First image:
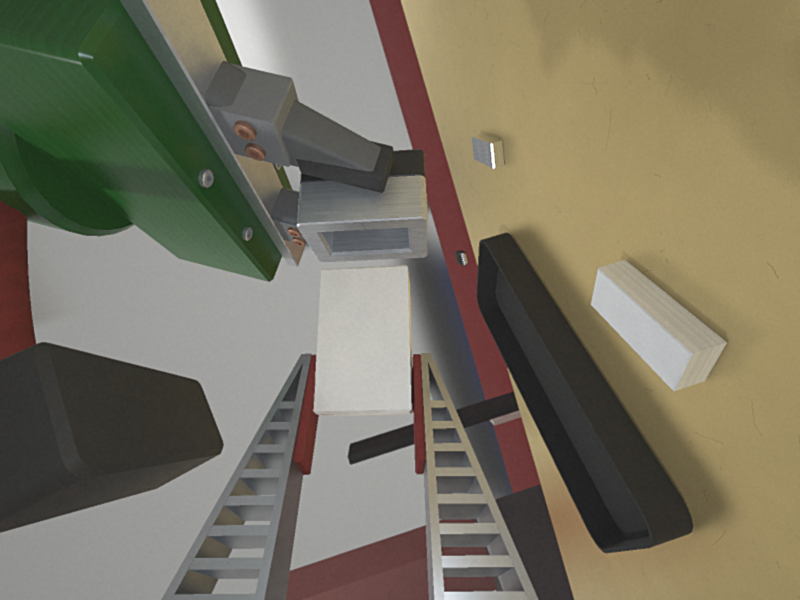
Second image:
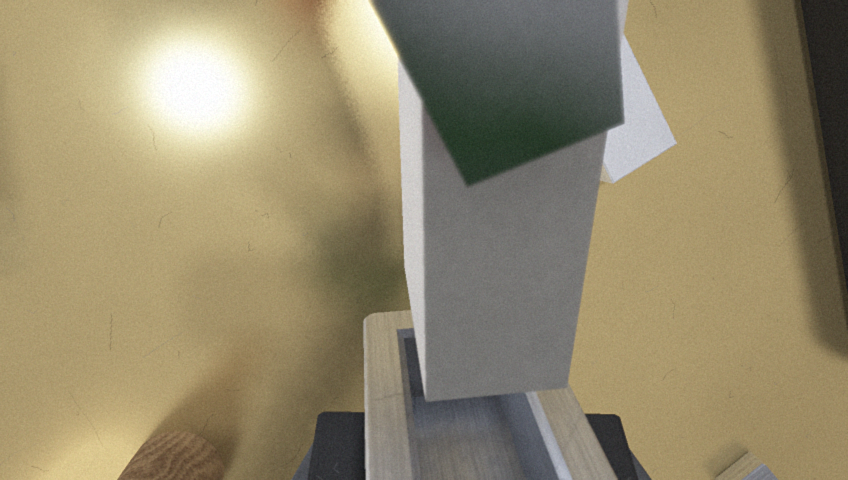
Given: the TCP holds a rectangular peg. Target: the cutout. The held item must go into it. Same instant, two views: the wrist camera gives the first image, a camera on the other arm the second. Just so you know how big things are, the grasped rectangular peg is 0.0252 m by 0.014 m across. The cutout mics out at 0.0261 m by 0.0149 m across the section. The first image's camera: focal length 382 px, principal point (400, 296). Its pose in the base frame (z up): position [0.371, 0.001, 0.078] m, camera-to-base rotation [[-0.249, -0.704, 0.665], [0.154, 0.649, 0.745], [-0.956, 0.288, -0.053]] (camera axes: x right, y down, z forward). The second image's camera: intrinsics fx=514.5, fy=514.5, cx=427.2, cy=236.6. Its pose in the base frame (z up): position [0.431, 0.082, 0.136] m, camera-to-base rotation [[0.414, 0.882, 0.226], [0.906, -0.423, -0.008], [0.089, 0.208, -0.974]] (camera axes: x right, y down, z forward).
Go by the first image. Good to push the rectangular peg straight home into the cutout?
Yes. It's lined up and straight, so guide it straight in.

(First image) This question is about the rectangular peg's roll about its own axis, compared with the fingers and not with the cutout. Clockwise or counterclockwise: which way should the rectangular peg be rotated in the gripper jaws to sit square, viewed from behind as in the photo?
Clockwise
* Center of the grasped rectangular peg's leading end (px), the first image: (367, 275)
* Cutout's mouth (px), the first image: (367, 242)
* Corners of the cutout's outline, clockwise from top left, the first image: (320, 233), (407, 229), (409, 251), (332, 254)
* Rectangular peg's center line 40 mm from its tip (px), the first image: (366, 410)
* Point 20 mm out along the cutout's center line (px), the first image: (366, 302)
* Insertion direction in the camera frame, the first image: [-0.02, -0.94, 0.33]
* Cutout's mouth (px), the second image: (469, 391)
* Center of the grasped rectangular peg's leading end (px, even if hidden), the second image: (471, 321)
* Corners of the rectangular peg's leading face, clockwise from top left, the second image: (410, 272), (499, 266), (556, 388), (432, 401)
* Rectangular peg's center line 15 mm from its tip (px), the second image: (476, 206)
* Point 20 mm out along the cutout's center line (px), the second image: (474, 257)
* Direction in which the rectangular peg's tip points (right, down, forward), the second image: [0.01, 0.88, 0.47]
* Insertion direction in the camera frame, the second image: [0.01, 0.88, 0.47]
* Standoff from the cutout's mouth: 11.1 mm
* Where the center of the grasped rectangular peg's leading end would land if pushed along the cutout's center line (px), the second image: (469, 390)
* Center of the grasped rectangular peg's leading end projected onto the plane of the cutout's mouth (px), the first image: (368, 242)
